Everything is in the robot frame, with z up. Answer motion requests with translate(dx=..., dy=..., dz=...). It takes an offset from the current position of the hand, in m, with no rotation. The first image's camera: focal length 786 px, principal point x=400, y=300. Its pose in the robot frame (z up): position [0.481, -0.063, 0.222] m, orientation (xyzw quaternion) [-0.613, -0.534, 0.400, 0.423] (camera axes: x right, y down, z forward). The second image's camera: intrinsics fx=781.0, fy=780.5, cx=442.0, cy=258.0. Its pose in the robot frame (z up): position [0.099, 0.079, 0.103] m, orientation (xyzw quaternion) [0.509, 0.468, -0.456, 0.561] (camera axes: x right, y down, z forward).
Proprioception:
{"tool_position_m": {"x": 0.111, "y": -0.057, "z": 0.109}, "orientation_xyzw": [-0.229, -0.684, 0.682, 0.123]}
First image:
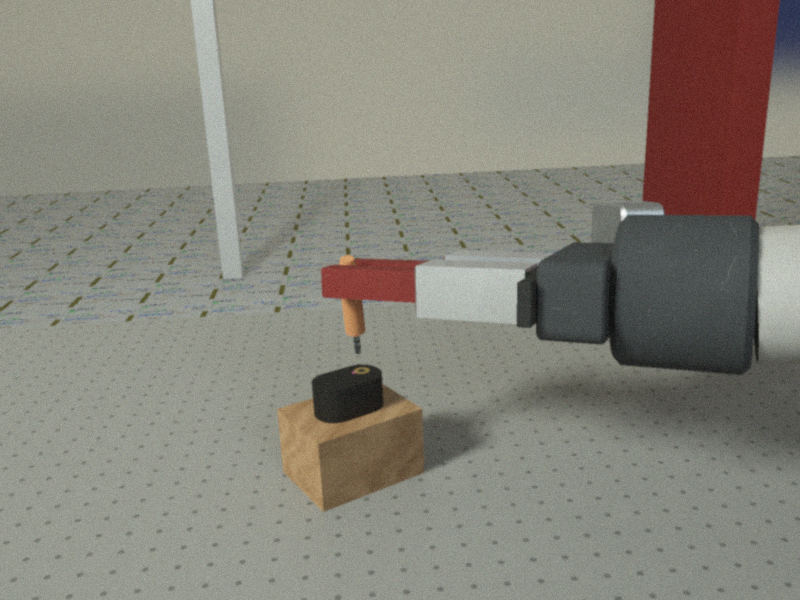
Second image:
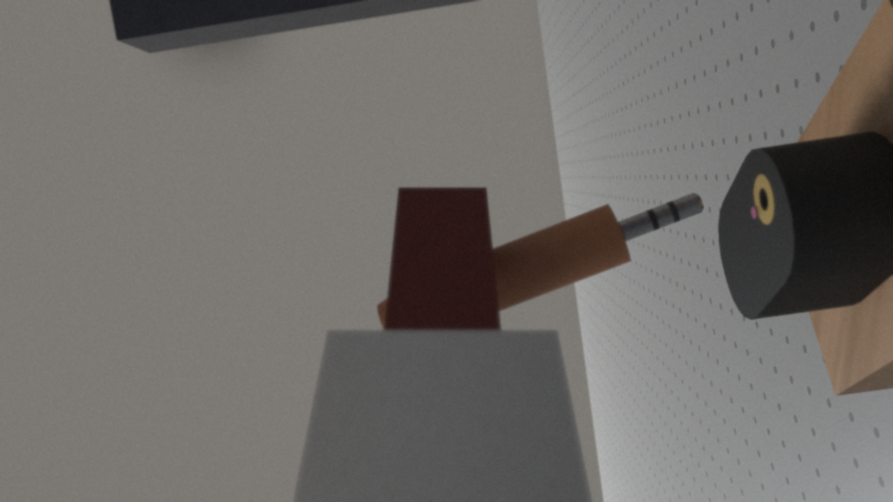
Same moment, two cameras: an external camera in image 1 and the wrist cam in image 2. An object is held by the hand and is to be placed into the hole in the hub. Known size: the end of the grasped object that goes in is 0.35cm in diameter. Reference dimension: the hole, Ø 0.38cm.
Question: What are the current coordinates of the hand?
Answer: {"x": 0.111, "y": -0.057, "z": 0.109}

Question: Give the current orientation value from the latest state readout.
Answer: [-0.229, -0.684, 0.682, 0.123]

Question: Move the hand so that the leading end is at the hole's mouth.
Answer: translate(dx=0.001, dy=0.001, dz=-0.010)
